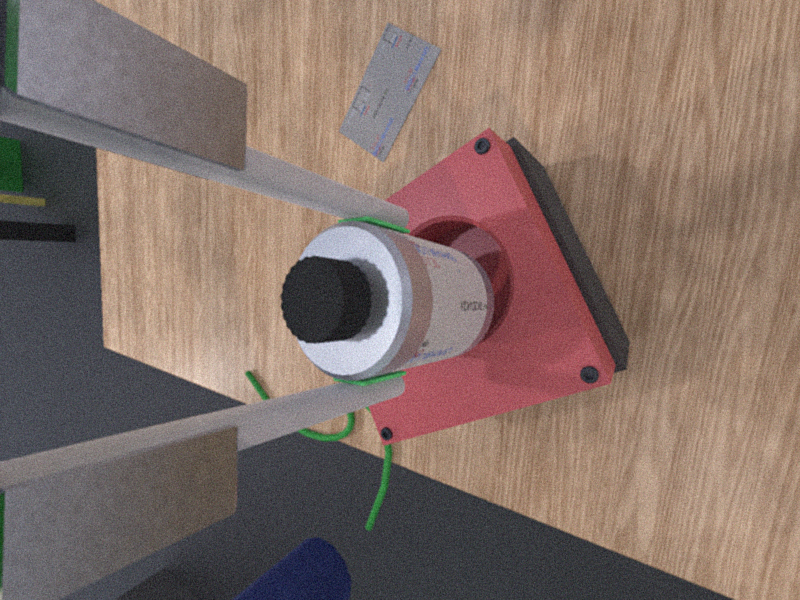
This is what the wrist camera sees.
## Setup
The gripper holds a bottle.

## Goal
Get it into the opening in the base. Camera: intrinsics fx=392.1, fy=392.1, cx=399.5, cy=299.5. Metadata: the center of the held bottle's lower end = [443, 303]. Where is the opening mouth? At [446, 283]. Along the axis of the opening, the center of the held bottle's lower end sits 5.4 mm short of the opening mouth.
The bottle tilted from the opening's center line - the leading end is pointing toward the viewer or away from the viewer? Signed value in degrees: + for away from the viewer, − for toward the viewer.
-1

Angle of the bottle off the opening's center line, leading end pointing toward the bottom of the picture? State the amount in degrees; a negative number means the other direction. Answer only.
6

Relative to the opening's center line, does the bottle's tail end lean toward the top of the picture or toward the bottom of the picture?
up

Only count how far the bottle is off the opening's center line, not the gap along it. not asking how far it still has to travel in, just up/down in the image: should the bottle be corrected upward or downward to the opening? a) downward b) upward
b

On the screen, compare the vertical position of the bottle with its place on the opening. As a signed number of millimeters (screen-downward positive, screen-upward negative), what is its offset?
+8.3 mm
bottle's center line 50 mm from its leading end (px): [375, 301]
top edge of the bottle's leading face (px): [437, 254]
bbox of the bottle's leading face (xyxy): [401, 253, 491, 352]
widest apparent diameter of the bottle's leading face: 99 px
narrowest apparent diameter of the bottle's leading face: 89 px
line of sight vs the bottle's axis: 27°
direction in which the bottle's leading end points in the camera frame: [0.54, 0.02, 0.84]
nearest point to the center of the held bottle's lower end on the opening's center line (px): [441, 284]
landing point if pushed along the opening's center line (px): [448, 301]
